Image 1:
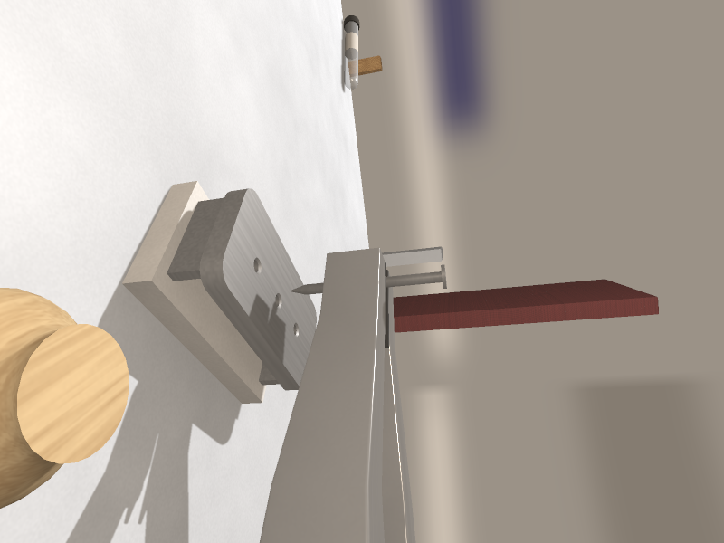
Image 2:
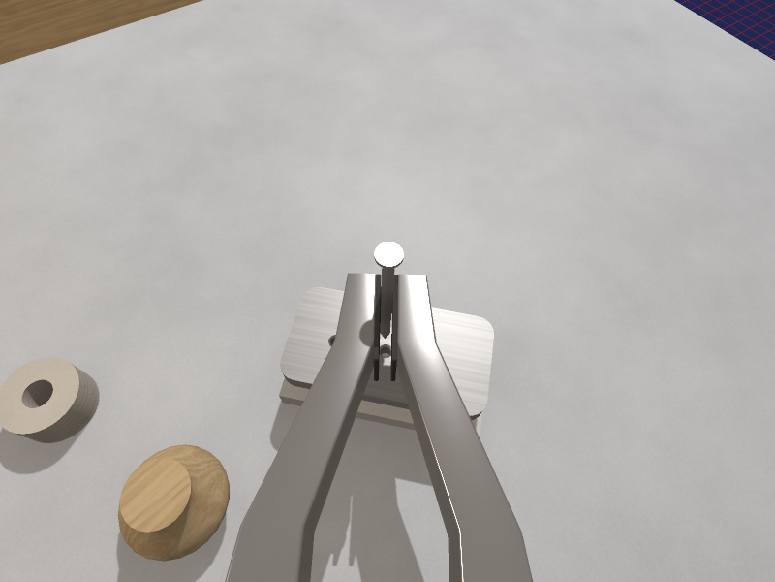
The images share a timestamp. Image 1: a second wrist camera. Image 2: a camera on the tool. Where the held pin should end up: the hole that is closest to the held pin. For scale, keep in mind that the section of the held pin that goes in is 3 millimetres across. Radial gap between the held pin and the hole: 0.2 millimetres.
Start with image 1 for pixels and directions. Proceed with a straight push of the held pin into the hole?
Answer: No. Move the held pin 2.5 mm down in the image and 1.0 mm toward the camera. Then guide it straight in.
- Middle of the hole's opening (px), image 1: (278, 300)
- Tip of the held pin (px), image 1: (291, 291)
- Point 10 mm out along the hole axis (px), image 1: (311, 297)
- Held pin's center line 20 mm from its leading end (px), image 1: (357, 284)
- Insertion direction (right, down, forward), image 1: [-0.97, 0.10, 0.20]
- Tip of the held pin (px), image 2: (384, 337)
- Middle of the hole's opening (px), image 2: (385, 351)
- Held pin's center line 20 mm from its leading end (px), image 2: (386, 306)
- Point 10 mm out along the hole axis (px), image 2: (386, 337)
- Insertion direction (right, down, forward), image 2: [-0.02, 0.50, 0.87]
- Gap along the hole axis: 3.7 mm
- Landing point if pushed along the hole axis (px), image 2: (384, 342)
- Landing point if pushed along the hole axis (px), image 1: (279, 292)

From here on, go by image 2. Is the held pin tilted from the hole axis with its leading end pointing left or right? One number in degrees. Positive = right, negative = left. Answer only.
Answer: 0
